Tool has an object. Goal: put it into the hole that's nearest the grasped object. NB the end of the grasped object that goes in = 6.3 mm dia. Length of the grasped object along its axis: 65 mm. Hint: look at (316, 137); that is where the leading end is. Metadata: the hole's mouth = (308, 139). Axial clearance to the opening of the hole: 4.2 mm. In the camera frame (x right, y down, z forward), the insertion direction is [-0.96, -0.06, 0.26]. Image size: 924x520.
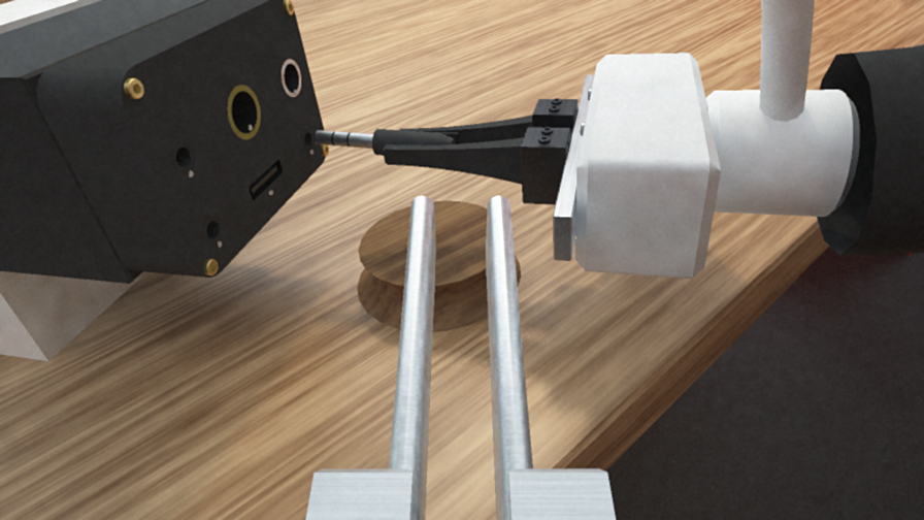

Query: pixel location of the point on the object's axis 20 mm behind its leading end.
(356, 140)

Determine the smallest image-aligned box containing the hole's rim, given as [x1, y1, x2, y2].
[304, 132, 311, 147]

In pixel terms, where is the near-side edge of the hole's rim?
(304, 139)

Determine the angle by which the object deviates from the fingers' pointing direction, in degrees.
3 deg

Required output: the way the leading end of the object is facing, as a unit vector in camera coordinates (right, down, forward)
[-0.96, -0.12, 0.26]

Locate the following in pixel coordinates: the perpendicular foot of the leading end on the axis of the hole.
(316, 139)

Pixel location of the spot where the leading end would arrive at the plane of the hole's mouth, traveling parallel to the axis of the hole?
(308, 137)

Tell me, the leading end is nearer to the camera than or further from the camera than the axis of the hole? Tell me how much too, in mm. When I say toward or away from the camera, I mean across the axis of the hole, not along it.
0 mm
